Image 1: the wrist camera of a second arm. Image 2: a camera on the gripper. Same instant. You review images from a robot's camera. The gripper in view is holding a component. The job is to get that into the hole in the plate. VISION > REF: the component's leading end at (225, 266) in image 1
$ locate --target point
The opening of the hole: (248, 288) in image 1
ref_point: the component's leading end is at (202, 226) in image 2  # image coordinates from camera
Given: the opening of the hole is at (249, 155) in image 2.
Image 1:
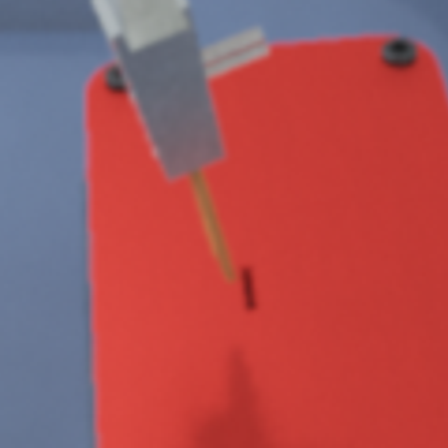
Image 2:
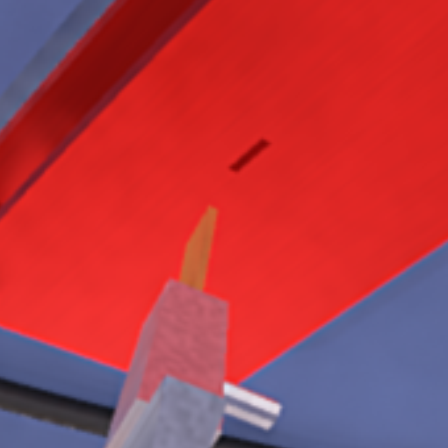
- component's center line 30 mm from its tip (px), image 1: (157, 56)
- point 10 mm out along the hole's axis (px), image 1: (247, 228)
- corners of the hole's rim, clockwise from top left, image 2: (227, 168), (261, 138), (271, 143), (236, 172)
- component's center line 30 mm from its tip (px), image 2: (169, 395)
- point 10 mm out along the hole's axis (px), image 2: (249, 218)
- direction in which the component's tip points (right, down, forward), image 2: [0.15, -0.75, 0.64]
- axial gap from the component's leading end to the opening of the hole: 9.5 mm
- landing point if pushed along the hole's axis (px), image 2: (203, 167)
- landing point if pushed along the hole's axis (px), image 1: (226, 324)

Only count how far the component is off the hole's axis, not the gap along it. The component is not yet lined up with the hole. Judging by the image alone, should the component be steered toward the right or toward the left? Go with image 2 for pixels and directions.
Toward the right

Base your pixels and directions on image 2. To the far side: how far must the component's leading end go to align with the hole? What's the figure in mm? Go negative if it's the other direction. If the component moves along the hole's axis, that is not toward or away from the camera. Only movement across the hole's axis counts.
-2.5

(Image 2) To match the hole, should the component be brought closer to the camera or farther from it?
Closer

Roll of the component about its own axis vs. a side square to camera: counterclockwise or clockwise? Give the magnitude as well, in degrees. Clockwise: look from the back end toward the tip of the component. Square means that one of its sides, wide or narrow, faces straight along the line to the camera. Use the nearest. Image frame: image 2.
clockwise, 15°

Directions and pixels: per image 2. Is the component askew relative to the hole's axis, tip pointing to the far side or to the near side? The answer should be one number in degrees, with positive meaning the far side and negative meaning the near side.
15

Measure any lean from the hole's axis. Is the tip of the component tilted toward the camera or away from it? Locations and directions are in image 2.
away

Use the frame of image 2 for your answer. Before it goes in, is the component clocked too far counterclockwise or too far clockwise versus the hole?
counterclockwise

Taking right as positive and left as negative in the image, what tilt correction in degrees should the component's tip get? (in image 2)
-6°

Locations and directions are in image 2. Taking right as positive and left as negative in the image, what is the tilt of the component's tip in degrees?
6°

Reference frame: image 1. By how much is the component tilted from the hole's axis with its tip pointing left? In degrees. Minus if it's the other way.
-14
